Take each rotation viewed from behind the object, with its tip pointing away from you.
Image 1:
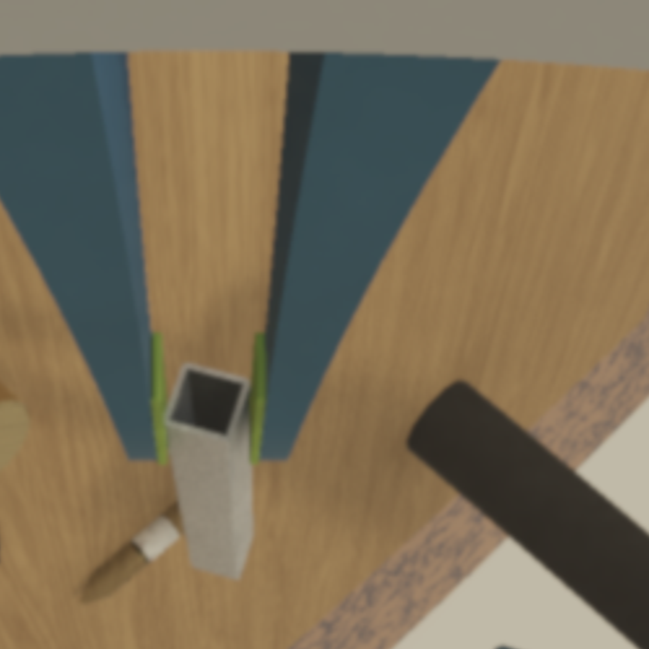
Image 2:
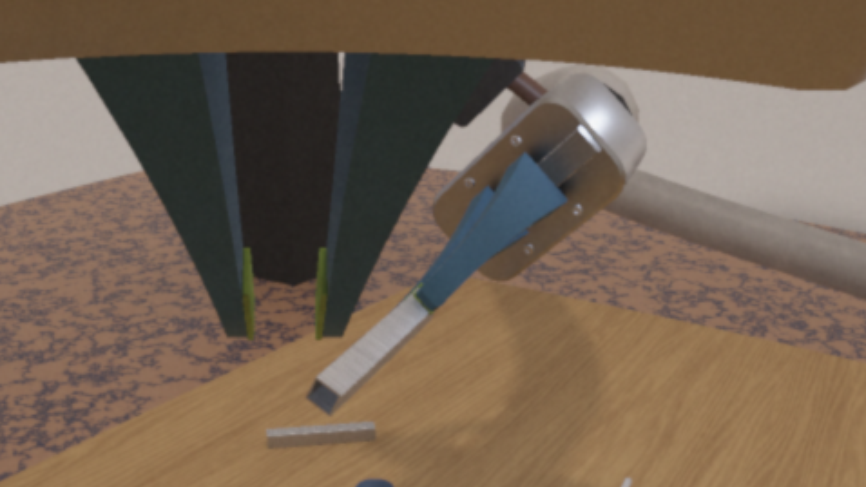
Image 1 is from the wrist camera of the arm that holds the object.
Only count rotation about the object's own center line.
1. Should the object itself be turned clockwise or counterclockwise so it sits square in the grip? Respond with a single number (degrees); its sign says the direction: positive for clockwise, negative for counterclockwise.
-17.3
